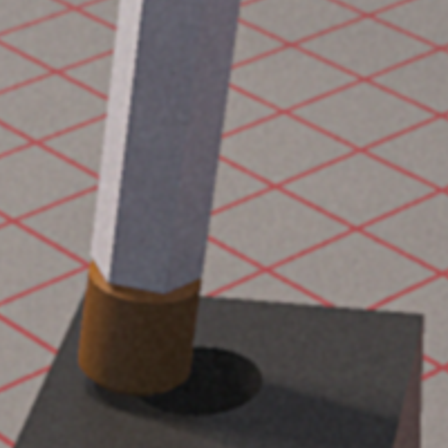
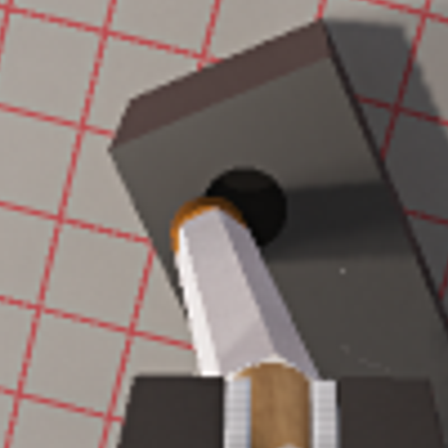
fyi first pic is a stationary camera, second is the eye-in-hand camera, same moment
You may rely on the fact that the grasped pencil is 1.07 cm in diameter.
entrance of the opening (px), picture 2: (244, 209)

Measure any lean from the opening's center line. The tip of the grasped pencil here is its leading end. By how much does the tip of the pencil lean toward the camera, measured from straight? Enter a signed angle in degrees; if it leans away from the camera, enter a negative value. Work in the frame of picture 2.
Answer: -7°

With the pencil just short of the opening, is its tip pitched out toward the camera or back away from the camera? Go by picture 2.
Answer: Back away from the camera
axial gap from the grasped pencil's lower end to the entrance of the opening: 0.08 cm
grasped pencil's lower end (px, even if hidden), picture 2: (207, 231)

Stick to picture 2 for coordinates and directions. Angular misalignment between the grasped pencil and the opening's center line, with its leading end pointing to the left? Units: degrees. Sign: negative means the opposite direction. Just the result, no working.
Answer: +5

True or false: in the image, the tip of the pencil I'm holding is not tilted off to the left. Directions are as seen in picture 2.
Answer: False
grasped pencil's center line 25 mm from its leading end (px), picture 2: (218, 263)

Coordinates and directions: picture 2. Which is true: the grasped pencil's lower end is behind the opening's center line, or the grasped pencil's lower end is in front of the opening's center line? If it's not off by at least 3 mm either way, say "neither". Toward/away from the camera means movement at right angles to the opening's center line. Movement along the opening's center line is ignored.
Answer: behind

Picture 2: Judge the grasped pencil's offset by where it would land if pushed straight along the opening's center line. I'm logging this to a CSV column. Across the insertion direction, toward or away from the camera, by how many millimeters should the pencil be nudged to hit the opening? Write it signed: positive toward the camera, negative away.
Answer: 3.7
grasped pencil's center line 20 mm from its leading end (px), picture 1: (156, 186)
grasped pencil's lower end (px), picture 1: (133, 372)
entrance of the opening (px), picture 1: (198, 380)
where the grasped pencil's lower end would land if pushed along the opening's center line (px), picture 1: (133, 379)
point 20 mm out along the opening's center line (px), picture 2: (242, 248)
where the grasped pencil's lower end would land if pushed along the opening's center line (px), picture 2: (207, 230)
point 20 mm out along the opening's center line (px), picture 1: (194, 196)
